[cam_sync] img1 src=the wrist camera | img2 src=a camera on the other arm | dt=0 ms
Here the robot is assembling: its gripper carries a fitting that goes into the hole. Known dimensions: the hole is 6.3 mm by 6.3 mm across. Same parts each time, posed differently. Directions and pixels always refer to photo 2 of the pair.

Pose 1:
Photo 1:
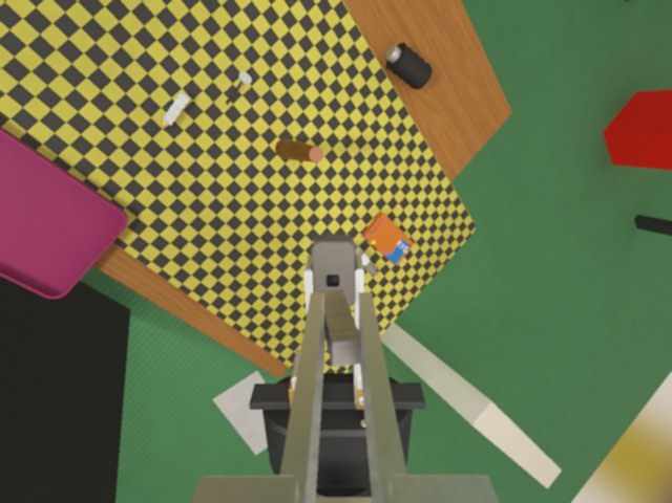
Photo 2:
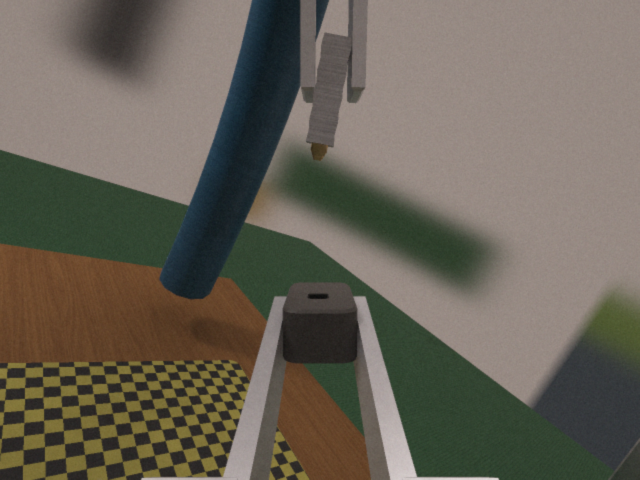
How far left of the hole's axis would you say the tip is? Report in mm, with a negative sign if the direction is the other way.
0
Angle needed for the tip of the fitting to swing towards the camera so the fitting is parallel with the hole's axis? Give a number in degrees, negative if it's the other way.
6
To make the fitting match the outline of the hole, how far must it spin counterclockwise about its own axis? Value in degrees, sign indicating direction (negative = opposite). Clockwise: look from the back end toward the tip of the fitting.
0

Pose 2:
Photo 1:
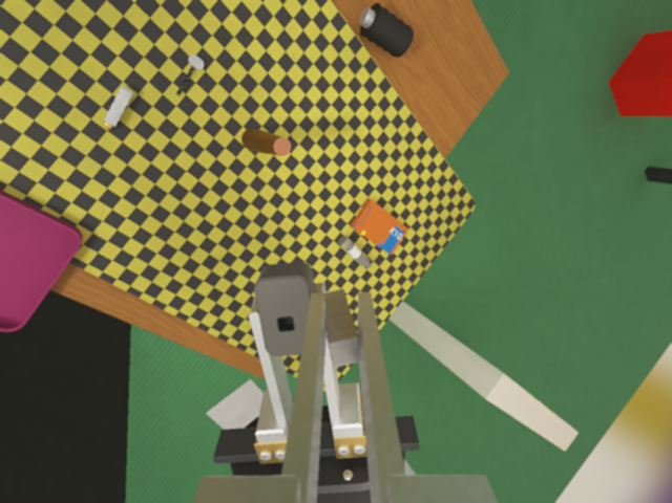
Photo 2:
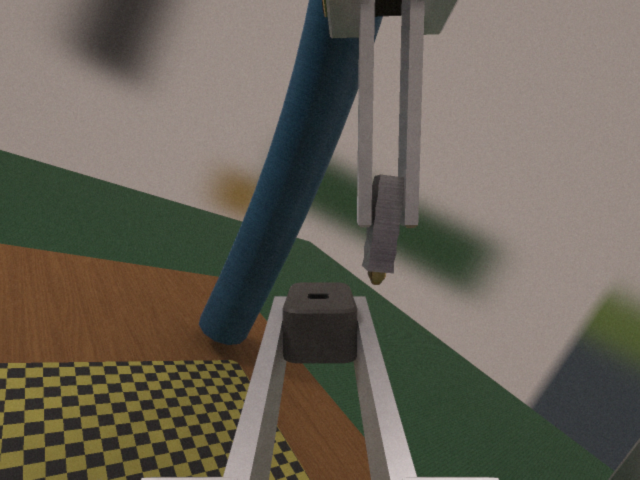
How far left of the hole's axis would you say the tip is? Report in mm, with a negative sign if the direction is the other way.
-20
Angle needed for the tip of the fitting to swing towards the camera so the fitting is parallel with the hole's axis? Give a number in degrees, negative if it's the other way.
0
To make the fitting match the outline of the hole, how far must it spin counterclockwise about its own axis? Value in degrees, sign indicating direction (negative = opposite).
-6

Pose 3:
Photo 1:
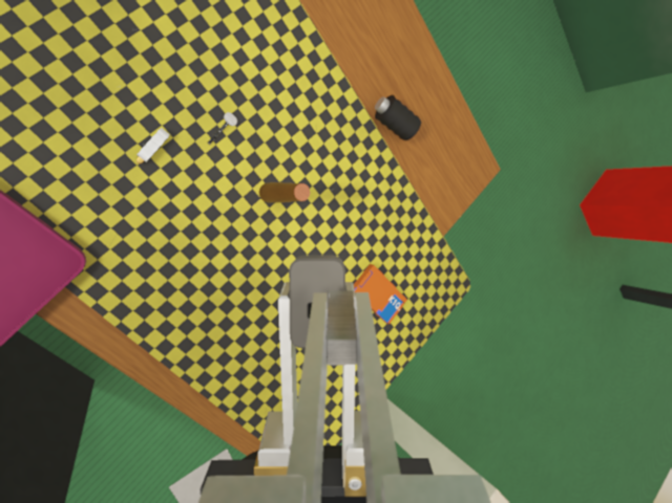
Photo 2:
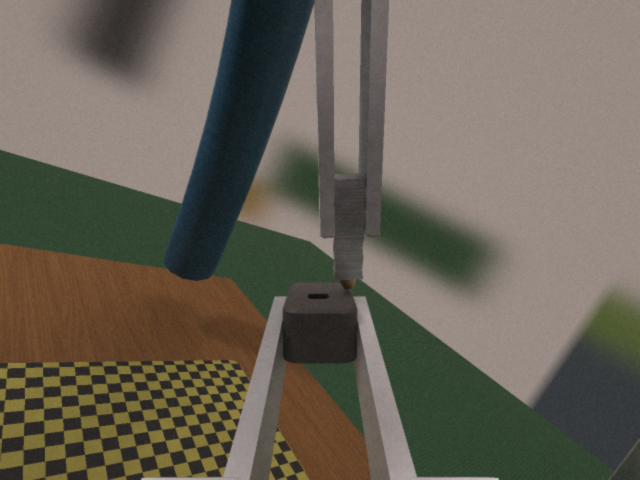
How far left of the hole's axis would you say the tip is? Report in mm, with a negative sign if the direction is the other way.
-10
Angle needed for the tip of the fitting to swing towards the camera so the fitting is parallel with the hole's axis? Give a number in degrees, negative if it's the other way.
15
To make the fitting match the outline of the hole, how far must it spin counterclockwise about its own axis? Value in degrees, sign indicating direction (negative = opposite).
-1

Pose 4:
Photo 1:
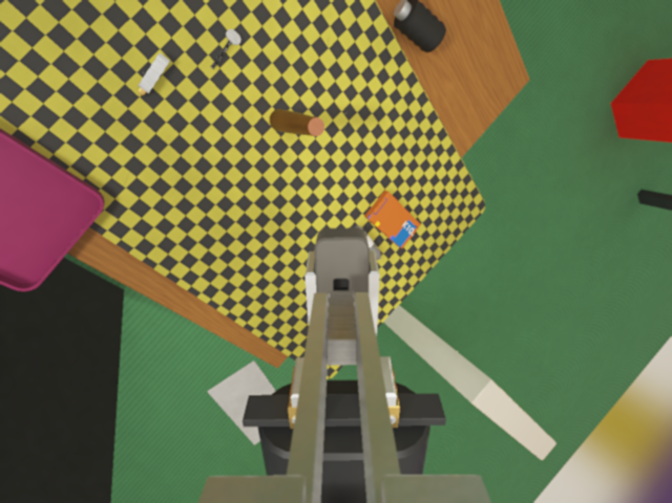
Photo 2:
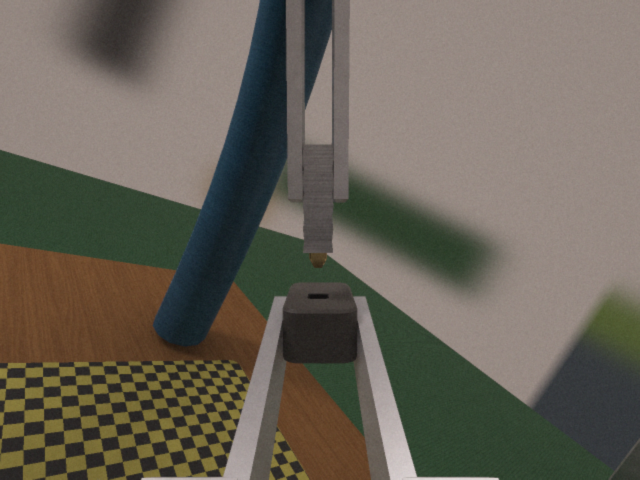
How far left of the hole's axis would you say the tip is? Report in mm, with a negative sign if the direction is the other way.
0
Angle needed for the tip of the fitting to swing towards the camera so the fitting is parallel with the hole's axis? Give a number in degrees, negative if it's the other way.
0
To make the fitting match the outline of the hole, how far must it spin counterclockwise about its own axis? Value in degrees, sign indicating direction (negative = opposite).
0

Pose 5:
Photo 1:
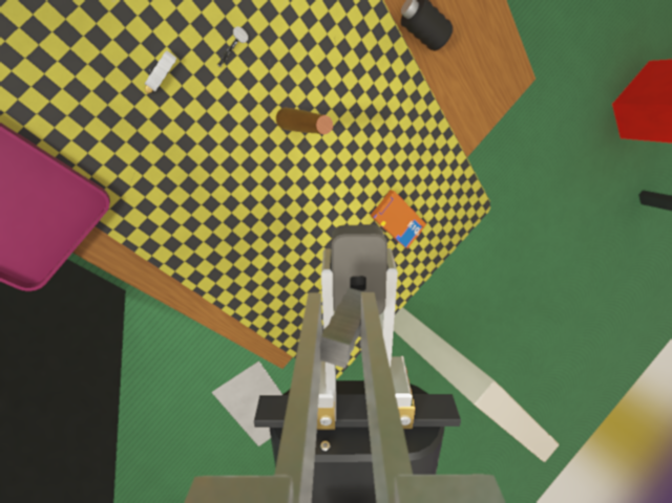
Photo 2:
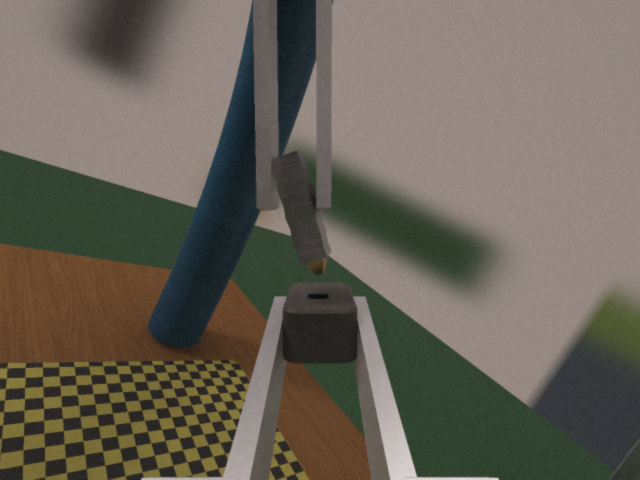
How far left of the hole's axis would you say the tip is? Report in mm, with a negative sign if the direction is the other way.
-1
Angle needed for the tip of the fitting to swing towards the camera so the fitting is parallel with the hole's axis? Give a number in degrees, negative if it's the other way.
2
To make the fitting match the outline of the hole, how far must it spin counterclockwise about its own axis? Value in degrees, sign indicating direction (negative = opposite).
10
